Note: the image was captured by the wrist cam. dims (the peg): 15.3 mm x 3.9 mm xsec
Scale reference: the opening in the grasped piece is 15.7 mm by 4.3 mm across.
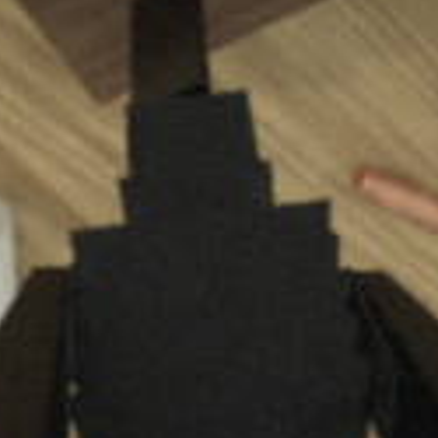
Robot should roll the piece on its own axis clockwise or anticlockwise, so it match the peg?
anticlockwise
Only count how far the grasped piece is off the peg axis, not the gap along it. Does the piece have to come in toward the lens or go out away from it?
out
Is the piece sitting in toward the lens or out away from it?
in
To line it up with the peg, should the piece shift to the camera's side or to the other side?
the other side
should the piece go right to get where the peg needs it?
no
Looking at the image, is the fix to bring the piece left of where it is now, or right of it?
The fix is to bring it left.
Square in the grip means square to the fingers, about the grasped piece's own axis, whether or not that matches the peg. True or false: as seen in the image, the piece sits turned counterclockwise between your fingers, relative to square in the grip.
True
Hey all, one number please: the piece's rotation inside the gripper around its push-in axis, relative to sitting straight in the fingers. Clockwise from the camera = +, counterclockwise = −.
-9°
